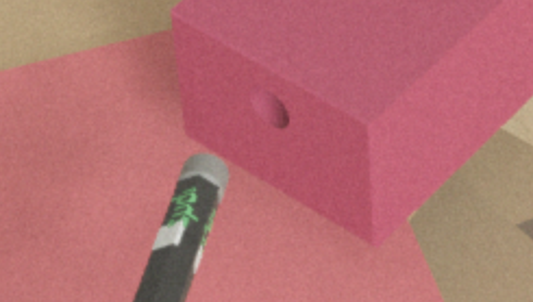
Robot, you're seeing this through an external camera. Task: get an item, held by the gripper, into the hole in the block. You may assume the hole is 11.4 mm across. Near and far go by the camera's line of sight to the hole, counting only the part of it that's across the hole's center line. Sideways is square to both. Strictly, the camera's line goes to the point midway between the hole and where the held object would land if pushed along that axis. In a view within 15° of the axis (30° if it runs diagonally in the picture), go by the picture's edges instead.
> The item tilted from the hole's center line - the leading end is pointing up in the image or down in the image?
up
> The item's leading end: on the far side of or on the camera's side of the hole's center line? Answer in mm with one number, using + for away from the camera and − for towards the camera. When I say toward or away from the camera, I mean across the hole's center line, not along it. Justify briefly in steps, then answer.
Leading end at [206, 170], hole at [269, 107]
Gap along the axis ≈ 24.6 mm
Pushed straight in, it lands at [282, 102]
Its miss has a component of 13.5 px towards the camera
Scale that way ≈ 2.33 px/mm
Offset = 13.5 / 2.33 = 5.8 mm
Final answer: -5.8
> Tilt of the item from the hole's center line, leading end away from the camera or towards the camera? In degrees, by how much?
away, 30°
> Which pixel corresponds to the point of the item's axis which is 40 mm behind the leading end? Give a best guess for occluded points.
[165, 284]
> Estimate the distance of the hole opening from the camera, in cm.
57.7 cm
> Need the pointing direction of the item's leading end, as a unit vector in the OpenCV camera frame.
[0.13, -0.48, 0.87]
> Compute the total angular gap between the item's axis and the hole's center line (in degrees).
33°
